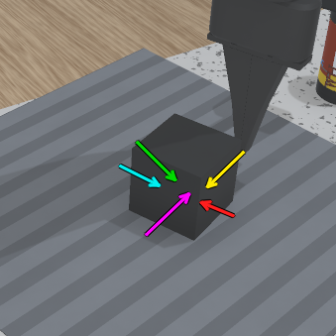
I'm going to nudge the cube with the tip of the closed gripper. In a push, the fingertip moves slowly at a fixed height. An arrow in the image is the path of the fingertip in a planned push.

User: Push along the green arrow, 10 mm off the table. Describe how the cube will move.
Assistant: It slides, and turns clockwise by about 10° (seen from above).
